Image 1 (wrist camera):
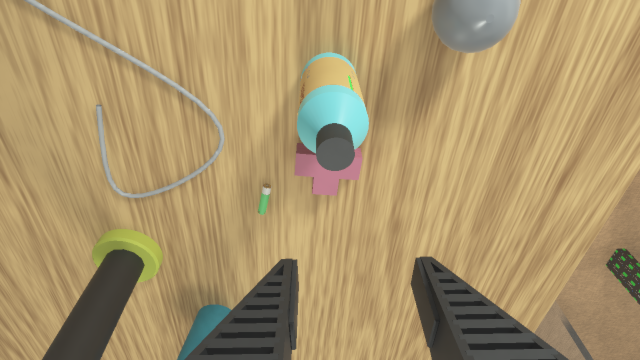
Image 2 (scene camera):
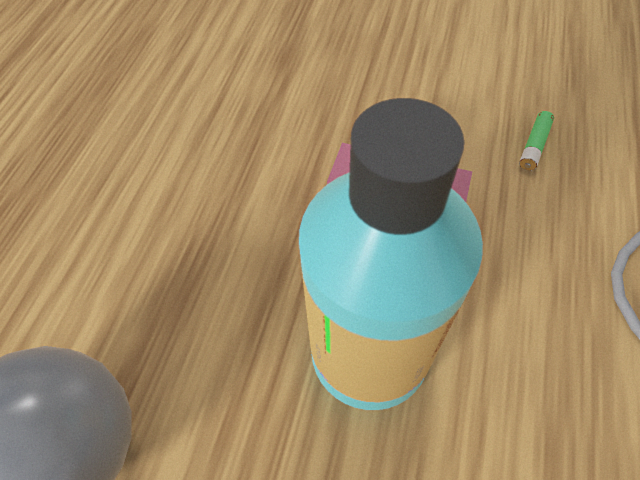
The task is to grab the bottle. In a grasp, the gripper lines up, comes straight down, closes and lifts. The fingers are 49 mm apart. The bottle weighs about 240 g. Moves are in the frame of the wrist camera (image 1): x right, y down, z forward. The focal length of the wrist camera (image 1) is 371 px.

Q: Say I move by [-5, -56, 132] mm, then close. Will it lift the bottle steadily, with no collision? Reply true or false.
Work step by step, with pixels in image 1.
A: Open fingertips: [301, 158] and [364, 157]
Their height above the table: 137 mm
Way in: clear.
The fingers overlap it by 18 mm from their tips.
Width at the pads: 25 mm
Once gripped, the pads press on it about 20° from head-on.
Weight: about 240 g
Center of mass: [330, 104], 10 mm horizontally from the middle of where it's gripped
The pads can hold that.
Answer: true

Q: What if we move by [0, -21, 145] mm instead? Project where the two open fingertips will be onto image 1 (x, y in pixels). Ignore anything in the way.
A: [308, 202] and [368, 201]

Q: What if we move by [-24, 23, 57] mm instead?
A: [262, 287] and [347, 286]
